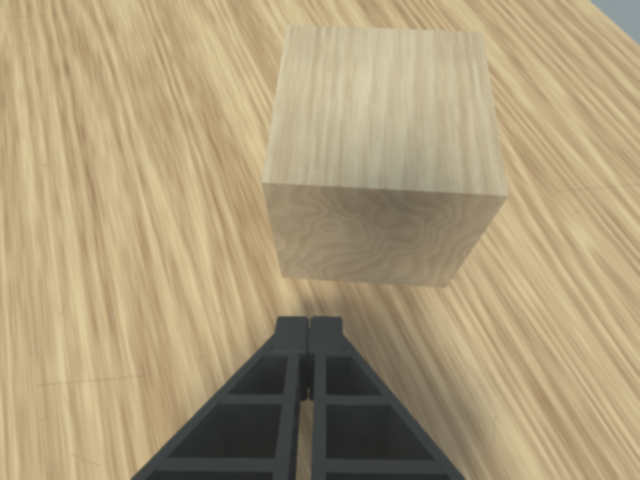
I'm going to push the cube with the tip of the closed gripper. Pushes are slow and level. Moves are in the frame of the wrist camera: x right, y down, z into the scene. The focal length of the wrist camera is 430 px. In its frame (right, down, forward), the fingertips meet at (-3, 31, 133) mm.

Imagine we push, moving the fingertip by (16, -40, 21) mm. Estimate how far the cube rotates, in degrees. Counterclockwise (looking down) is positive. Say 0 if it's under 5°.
0

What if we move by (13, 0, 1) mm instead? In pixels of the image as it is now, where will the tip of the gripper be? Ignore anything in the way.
(352, 339)

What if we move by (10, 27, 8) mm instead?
(341, 418)

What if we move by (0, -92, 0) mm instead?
(309, 42)

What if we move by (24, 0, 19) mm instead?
(379, 327)

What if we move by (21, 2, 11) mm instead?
(372, 339)

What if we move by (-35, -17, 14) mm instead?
(207, 281)
